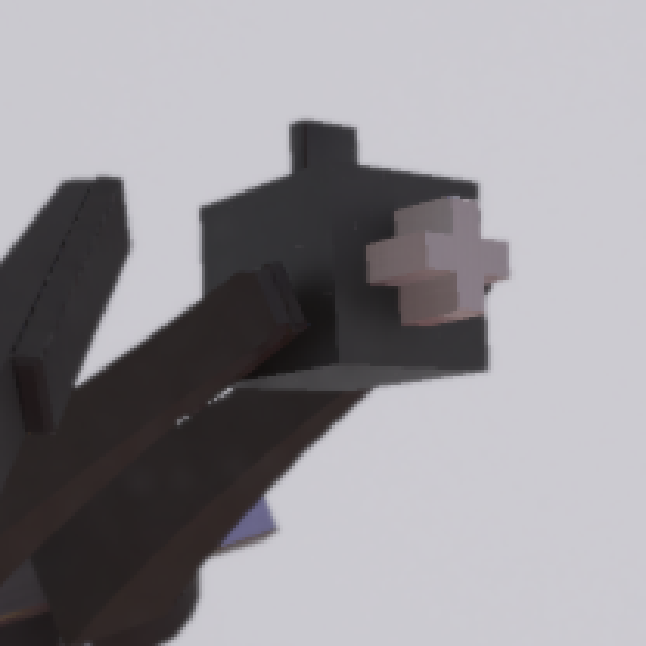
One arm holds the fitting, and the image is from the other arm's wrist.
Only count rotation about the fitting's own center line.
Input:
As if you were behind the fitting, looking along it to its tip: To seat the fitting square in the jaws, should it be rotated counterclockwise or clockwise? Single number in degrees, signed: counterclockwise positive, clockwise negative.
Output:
-13
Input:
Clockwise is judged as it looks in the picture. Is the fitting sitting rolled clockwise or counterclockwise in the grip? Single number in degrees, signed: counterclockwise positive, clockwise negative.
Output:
-13
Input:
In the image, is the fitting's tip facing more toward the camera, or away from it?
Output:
Toward
